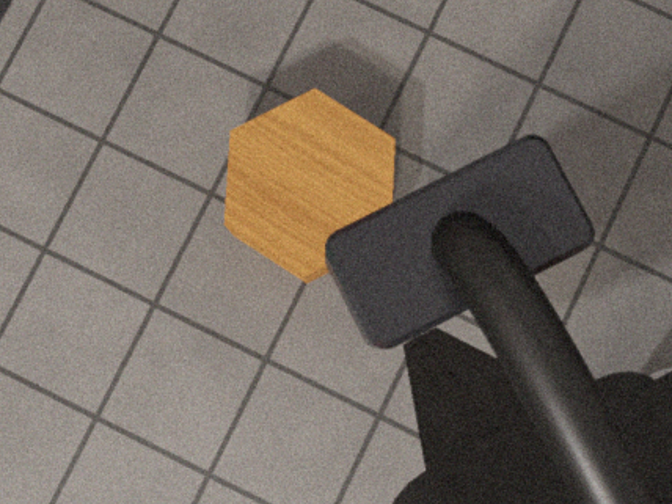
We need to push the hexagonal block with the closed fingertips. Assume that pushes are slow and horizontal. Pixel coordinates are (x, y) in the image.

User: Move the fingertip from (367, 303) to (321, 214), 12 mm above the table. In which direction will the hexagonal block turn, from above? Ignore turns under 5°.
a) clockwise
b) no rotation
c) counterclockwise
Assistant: b
